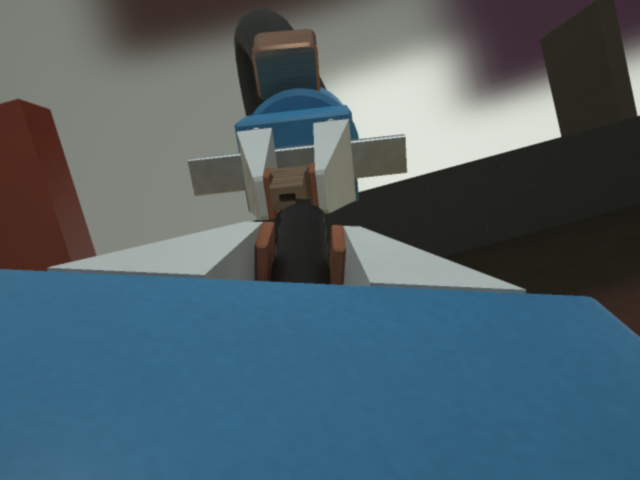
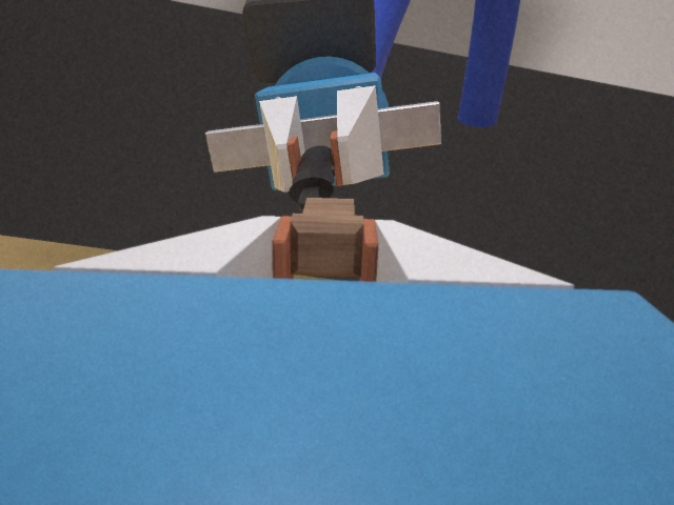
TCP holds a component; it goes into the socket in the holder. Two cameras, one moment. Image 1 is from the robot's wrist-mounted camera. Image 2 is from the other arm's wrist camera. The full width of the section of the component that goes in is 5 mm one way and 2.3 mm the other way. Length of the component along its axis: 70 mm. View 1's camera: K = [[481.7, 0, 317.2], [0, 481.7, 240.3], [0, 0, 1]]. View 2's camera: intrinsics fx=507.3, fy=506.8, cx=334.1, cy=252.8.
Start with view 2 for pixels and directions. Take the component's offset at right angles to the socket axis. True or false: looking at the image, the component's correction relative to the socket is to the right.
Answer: True
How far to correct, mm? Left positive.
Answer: -5.4 mm
